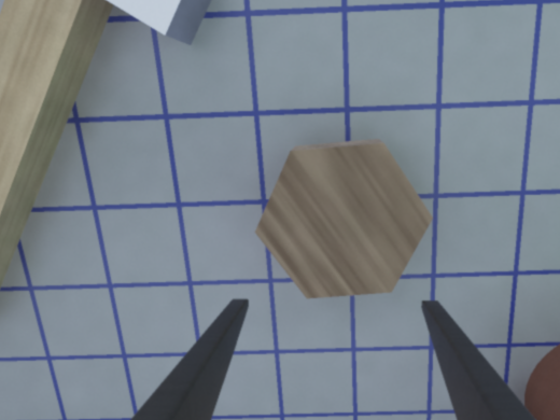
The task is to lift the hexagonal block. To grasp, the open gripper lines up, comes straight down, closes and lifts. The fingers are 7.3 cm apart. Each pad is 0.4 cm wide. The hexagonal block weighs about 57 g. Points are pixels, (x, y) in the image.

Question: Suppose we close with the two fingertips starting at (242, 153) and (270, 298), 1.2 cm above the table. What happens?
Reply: It slips out as the fingers close.
